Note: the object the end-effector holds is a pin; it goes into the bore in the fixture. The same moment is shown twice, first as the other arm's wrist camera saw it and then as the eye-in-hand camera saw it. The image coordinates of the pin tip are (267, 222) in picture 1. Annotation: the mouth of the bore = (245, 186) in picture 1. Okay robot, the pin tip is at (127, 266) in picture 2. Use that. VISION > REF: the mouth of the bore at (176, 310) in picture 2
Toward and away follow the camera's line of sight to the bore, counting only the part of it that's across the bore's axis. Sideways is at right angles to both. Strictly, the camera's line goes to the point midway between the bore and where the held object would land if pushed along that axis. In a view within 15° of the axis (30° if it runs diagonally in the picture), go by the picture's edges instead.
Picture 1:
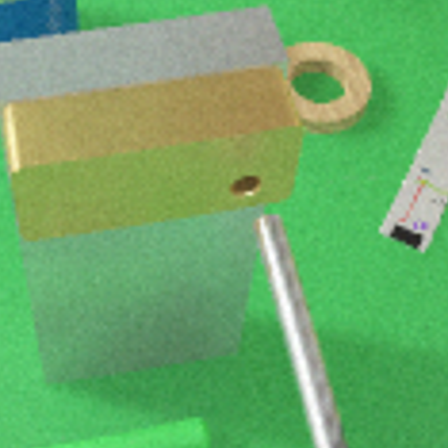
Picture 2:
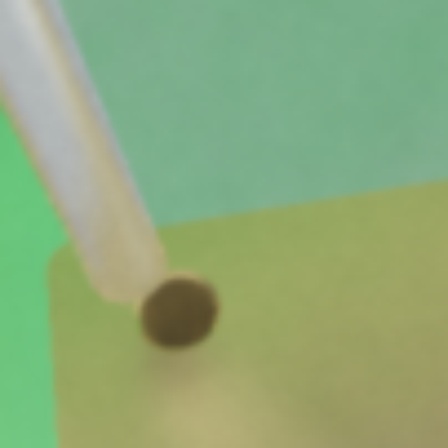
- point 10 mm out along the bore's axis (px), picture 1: (256, 219)
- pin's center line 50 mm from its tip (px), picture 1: (321, 412)
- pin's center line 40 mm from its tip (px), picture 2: (23, 45)
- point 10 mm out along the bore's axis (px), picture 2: (156, 268)
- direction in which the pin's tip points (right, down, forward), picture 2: [0.30, 0.41, 0.86]
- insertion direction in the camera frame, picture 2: [0.31, 0.40, 0.86]
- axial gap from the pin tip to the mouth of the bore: 11.4 mm
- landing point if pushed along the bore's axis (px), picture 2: (151, 314)
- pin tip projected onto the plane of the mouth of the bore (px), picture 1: (255, 184)
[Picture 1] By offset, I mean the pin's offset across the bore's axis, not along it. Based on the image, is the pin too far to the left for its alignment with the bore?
No
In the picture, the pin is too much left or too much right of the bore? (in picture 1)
Too much right
